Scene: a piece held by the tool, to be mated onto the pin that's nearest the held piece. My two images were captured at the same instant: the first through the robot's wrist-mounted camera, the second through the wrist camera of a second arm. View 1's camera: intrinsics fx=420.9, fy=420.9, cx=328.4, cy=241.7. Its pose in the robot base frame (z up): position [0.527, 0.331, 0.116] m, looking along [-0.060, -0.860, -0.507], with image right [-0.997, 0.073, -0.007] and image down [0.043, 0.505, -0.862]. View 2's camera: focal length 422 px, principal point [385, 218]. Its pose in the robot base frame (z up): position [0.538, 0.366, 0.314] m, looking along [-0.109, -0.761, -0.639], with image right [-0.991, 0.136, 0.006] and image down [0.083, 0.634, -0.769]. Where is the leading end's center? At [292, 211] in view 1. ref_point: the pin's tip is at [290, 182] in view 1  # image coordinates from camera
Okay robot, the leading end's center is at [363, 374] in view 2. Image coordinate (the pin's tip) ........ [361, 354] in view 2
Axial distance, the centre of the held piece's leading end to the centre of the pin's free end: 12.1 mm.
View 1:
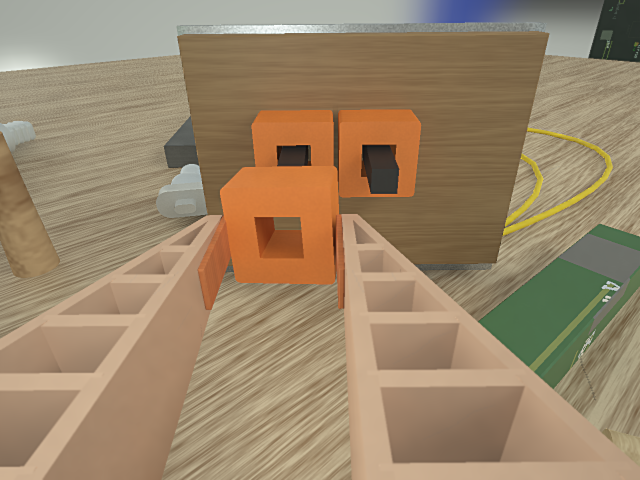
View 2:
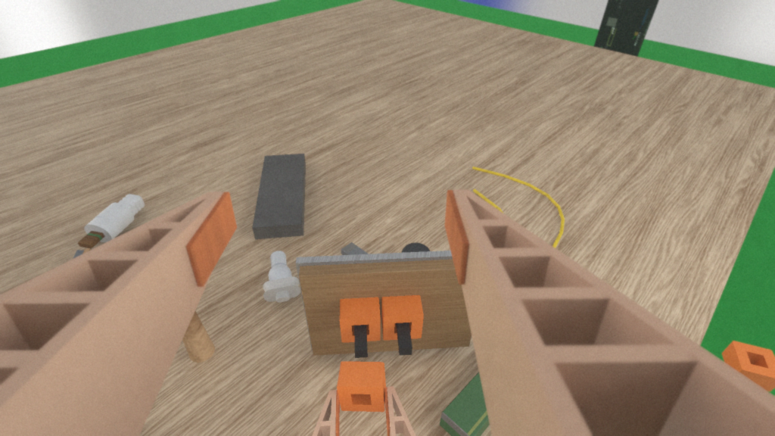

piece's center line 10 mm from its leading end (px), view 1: [285, 226]
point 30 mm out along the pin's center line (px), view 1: [281, 227]
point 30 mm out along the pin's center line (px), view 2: [362, 397]
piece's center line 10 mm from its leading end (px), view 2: [362, 388]
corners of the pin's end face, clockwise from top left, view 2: [354, 350], [367, 350], [367, 357], [355, 358]
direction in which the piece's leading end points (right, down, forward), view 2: [0.05, -0.59, 0.80]
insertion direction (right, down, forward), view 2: [-0.07, -0.64, 0.77]
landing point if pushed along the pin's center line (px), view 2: [363, 357]
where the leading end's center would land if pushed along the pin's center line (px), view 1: [295, 195]

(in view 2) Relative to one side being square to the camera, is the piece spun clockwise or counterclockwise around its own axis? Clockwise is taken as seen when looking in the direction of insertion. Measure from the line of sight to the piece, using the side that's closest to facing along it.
counterclockwise

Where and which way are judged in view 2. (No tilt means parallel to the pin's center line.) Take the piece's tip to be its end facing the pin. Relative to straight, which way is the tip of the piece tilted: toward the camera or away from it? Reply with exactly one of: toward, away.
away

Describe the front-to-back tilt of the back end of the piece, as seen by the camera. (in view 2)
Leaning toward the camera

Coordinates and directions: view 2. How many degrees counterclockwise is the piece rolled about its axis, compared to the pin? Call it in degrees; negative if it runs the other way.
2.8

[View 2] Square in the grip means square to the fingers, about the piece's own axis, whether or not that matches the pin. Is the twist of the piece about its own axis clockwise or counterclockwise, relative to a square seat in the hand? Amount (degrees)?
2.6 degrees counterclockwise

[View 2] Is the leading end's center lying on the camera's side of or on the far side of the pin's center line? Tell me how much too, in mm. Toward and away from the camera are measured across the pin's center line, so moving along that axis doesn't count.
4.3 mm to the far side

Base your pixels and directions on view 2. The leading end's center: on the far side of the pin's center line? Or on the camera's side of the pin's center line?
far side
